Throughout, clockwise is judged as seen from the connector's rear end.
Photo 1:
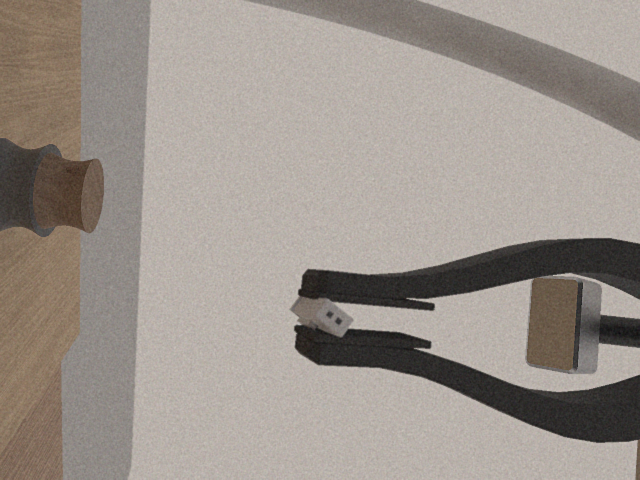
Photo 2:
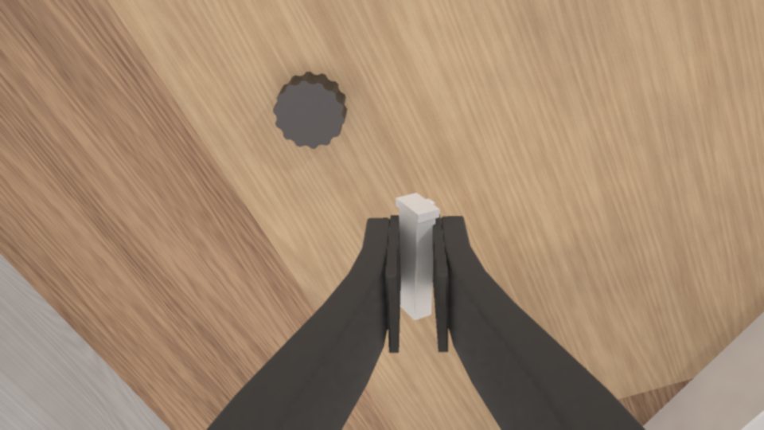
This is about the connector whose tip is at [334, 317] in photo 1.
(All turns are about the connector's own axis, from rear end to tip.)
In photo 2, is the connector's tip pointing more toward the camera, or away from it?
Away
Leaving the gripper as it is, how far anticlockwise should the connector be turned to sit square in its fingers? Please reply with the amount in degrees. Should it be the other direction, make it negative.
-31.7
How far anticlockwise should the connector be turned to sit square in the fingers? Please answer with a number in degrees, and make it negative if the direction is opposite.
-31.7
